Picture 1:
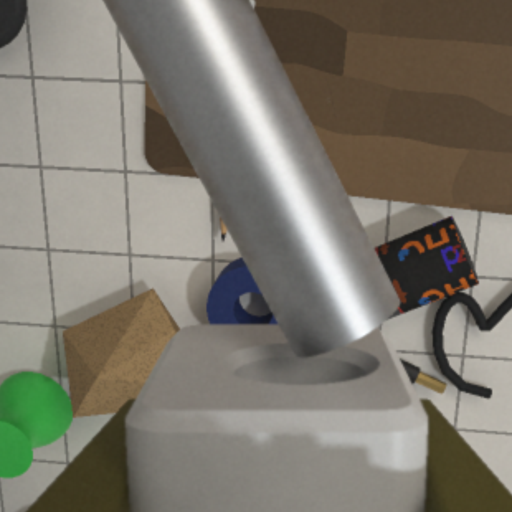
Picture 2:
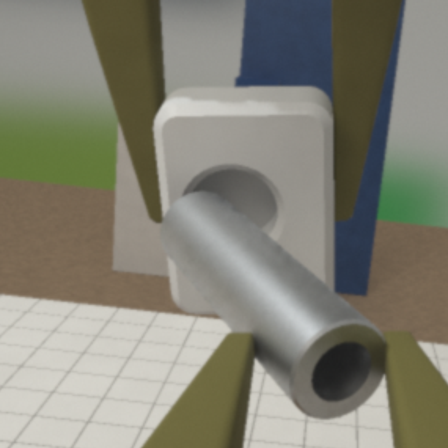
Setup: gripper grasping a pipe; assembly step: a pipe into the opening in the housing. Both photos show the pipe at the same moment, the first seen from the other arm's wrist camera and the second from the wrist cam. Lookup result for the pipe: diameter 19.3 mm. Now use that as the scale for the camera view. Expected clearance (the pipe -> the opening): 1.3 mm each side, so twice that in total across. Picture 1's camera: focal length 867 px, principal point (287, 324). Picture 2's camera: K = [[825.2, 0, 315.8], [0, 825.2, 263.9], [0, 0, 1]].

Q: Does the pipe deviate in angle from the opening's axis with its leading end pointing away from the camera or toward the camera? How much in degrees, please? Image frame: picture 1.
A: Away, 3 degrees
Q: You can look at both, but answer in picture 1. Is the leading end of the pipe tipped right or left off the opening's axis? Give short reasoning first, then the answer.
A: Leading end at (346, 326)
50 mm back along its center line: (198, 42)
If it were straight, that would be at (351, 3)
The difference has a component of 152.4 px left
At about 6.61 px/mm, that's 152.4 / 6.61 = 23.1 mm
Its tail end leans asin(23.1 / 50) = 28° that way, so its leading end points right
Answer: Right
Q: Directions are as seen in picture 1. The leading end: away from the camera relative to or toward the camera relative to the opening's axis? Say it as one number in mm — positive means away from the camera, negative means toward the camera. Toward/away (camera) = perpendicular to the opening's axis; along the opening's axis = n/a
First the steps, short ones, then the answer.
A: Picture 1: leading end at (346, 326), opening at (300, 361)
Picture 2: leading end at (199, 229), opening at (232, 214)
Let g be the gap along the axis, d the offset away from picture 1's camera, and s the offset to the right in picture 1
s ≈ 7.5 mm
In picture 1 it looks 5.9 mm out along the axis: 0.96 g + 0.26 d - 0.01 s = 5.9
In picture 2 it looks 5.5 mm out along the axis: 0.42 g + 0.89 d + 0.21 s = 5.5
Solving: g = 5.8 mm, d = 1.7 mm
Answer: 1.7
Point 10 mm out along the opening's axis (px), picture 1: (300, 301)
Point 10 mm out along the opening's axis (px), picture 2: (228, 231)
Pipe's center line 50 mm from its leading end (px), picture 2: (288, 319)
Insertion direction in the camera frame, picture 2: [0.01, -0.46, 0.89]
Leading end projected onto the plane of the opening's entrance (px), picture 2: (202, 219)
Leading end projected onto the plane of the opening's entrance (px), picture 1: (346, 359)
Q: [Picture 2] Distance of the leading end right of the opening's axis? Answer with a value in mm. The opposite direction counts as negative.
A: -6.8
